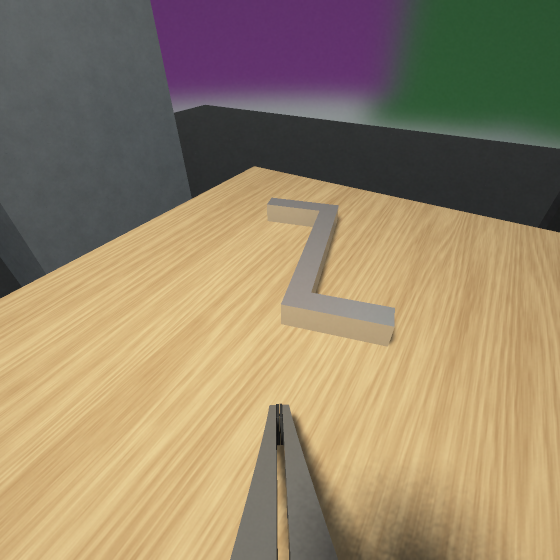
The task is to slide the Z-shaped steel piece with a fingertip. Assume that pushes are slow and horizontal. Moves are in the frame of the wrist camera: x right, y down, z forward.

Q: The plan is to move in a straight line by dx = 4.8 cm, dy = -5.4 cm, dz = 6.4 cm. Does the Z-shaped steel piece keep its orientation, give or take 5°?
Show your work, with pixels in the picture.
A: The push goes from (279, 416) to (350, 295).
In the picture, it goes mostly up.
The center of mass is at (315, 253).
The push's line passes right of the center of mass.
Pushing up, right of the center of mass, turns it counterclockwise.
Answer: No

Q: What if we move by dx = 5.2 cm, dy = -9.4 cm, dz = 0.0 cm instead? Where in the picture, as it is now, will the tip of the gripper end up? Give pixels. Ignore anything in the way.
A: (390, 215)

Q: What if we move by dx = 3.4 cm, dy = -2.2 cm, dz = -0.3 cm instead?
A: (354, 371)

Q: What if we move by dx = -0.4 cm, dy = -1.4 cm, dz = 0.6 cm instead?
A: (271, 382)
